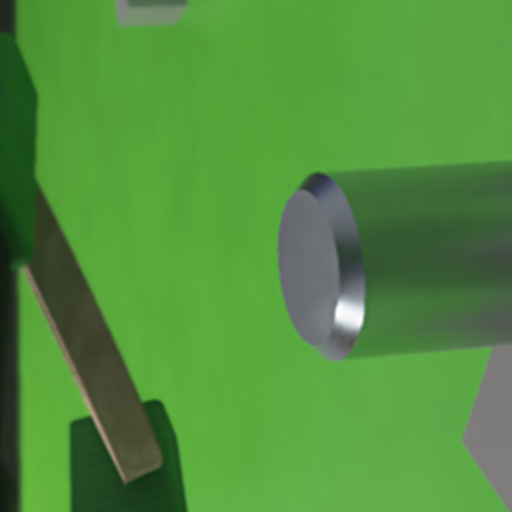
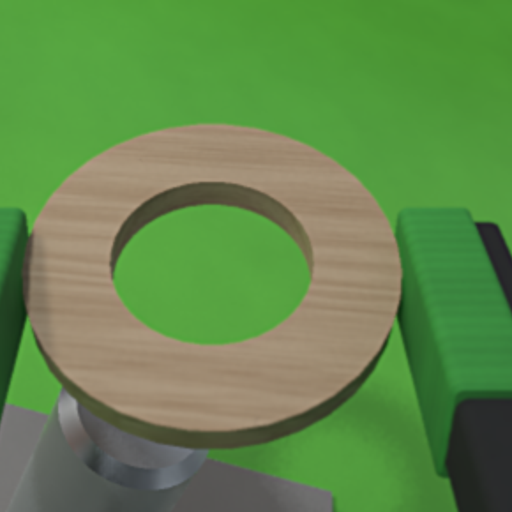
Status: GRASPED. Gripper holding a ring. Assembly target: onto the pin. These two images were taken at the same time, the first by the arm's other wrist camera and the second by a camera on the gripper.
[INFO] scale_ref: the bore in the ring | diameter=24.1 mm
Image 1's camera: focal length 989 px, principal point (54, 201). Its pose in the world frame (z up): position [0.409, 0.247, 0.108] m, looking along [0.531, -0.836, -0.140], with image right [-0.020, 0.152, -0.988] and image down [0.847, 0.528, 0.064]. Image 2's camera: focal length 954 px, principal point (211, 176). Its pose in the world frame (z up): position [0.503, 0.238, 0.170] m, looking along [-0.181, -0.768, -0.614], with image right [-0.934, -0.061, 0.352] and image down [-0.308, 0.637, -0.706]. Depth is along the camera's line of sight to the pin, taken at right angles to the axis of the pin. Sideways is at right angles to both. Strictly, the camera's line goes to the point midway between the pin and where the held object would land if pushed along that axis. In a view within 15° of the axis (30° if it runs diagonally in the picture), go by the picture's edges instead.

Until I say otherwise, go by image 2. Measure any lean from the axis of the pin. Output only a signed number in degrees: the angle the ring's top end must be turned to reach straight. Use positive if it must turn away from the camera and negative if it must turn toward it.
14.4
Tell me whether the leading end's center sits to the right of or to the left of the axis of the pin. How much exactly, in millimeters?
0.0 mm
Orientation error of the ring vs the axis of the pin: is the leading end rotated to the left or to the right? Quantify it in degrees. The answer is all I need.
right, 16.4 deg
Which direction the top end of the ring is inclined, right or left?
It is inclined to the left.
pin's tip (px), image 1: (306, 267)
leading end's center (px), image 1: (75, 285)
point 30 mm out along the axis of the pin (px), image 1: (58, 286)
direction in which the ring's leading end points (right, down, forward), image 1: [0.90, -0.42, 0.07]
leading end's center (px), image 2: (211, 280)
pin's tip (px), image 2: (141, 408)
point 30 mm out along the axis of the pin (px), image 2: (217, 269)
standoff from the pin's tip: 28.0 mm
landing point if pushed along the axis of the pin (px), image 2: (141, 408)
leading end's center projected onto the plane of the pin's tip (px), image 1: (306, 267)
